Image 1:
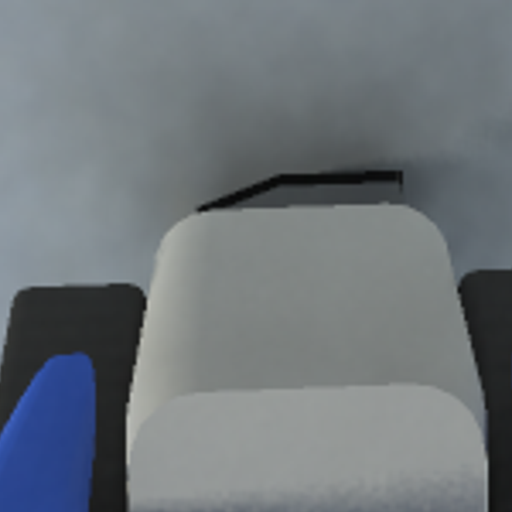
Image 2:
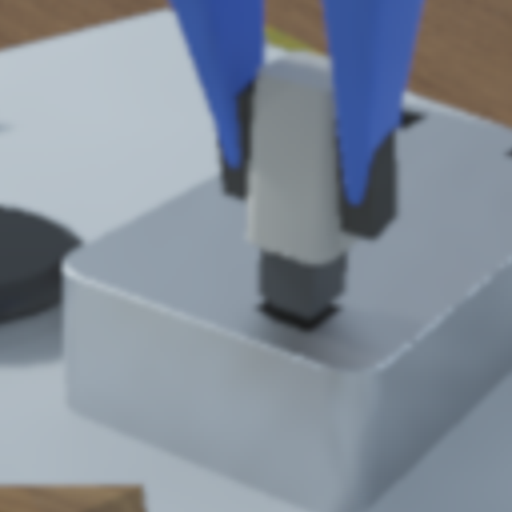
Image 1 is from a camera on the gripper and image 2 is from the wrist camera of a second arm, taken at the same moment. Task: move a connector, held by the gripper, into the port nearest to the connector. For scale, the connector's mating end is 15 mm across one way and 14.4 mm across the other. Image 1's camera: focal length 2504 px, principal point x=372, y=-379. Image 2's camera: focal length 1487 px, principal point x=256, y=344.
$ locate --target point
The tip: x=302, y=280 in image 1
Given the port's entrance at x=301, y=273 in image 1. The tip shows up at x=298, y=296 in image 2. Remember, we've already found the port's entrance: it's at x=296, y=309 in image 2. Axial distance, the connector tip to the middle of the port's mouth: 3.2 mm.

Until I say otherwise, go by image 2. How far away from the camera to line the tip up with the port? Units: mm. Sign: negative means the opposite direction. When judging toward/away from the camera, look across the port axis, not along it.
-0.3
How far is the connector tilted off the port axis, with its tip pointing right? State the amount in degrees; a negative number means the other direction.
0
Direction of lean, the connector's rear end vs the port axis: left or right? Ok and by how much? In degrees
0 degrees
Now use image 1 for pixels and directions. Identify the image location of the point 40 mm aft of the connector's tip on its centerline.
x=307, y=473
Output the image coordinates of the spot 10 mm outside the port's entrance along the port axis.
x=302, y=312
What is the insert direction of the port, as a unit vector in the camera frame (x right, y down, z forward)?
[-0.04, -0.02, 1.00]
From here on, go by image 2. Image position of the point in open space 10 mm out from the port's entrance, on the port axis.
x=299, y=268
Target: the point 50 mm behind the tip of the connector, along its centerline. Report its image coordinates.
x=314, y=75
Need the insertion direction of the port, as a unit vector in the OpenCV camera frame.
[-0.05, 0.87, 0.49]
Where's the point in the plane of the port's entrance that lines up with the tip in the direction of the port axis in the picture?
x=297, y=309
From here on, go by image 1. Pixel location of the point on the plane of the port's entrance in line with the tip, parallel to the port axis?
x=301, y=269
